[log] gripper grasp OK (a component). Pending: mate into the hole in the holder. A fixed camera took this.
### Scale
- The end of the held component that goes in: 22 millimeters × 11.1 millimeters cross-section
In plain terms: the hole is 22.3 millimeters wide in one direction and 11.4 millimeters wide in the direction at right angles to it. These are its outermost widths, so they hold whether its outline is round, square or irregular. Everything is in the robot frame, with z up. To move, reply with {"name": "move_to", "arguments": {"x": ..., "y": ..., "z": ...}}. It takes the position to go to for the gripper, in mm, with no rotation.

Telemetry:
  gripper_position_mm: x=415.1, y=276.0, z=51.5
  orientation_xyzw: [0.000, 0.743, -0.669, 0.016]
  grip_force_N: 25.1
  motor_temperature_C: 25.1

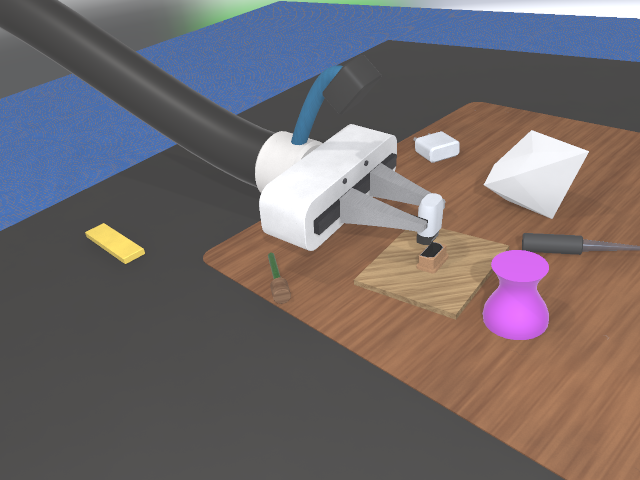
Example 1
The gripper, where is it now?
x=415.1, y=276.0, z=51.5
